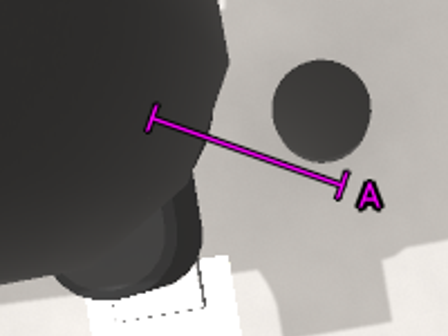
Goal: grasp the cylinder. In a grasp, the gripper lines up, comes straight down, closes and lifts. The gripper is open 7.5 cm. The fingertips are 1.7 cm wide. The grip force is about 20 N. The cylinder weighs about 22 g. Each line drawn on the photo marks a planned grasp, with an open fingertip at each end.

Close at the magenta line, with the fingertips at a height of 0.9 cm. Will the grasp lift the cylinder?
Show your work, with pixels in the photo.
Open fingertips: [151, 118] and [342, 185]
Way in: clear.
The fingers overlap it by 1.6 cm from their tips.
They only catch its edge, so the first finger pushes it aside.
Answer: No.
